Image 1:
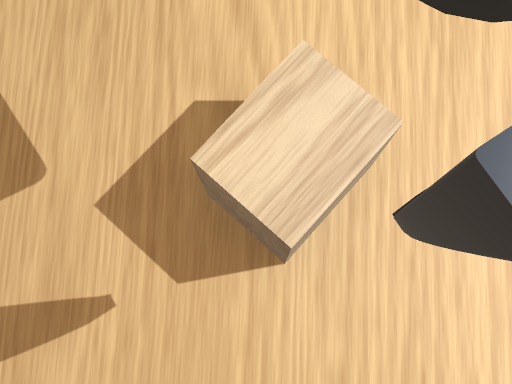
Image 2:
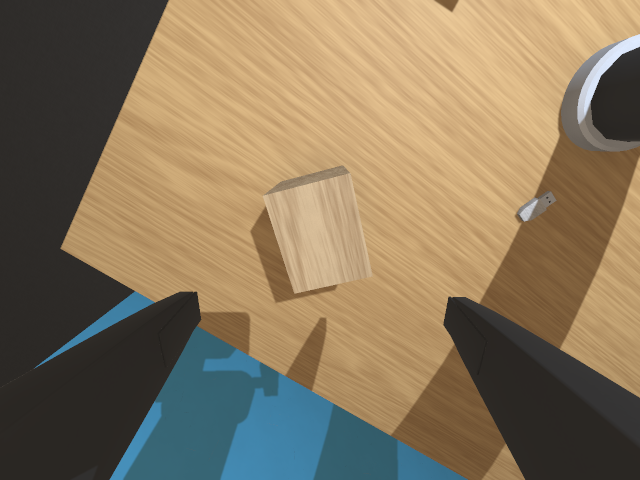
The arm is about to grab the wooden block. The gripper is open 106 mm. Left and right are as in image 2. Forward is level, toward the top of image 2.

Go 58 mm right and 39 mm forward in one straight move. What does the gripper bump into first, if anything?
Nothing
